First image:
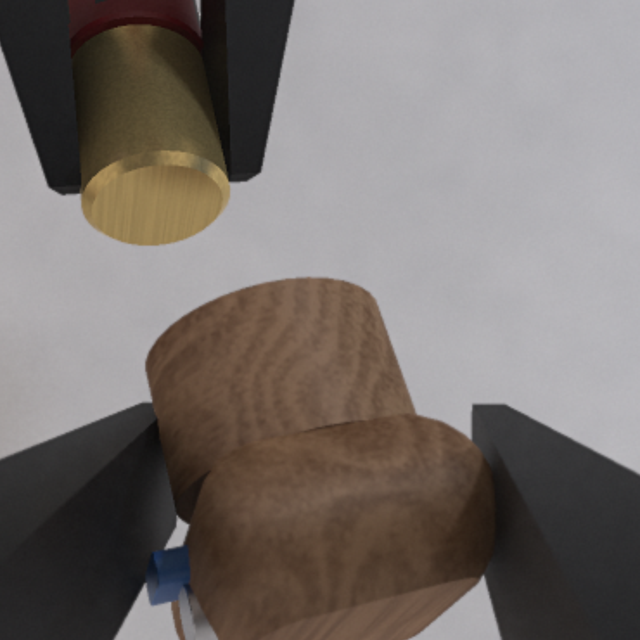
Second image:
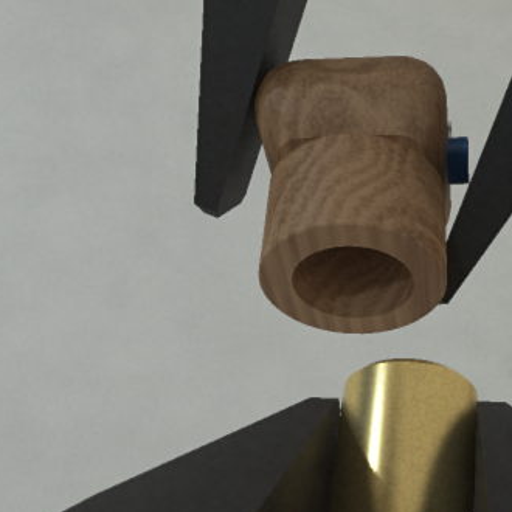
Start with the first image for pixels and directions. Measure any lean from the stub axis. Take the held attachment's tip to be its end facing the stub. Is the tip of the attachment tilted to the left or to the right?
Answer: The tip is tilted to the left.
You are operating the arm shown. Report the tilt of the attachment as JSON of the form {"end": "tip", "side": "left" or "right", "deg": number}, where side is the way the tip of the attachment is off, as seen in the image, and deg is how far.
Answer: {"end": "tip", "side": "left", "deg": 3}
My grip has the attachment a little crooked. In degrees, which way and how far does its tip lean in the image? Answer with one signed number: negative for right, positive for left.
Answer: 3°
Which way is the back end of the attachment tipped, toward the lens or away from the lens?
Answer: Away from the lens
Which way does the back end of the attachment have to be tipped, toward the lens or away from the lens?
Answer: Toward the lens
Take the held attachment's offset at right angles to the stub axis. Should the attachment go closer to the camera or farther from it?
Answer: Closer
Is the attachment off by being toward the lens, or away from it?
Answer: Away from the lens, 6.0 mm.
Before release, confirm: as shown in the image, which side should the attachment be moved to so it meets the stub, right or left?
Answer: Left
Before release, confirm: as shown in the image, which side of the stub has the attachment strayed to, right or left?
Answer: Right
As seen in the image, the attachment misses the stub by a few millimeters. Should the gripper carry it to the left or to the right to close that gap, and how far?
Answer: To the left, 10.9 mm
